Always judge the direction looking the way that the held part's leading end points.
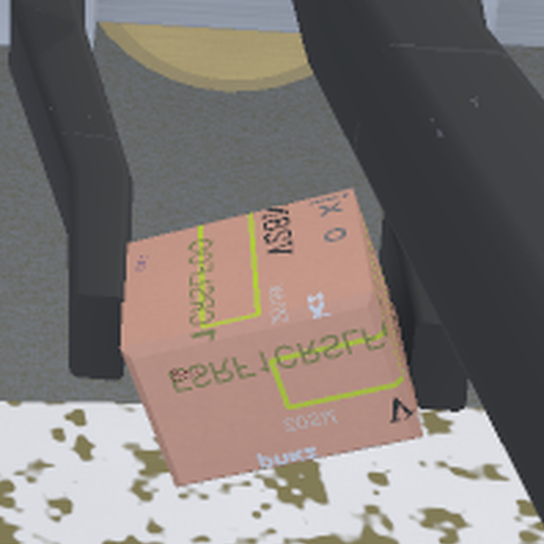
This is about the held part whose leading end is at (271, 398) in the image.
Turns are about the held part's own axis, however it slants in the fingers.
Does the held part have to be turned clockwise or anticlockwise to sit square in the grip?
anticlockwise
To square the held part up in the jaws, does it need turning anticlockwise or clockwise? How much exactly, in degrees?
anticlockwise, 21°
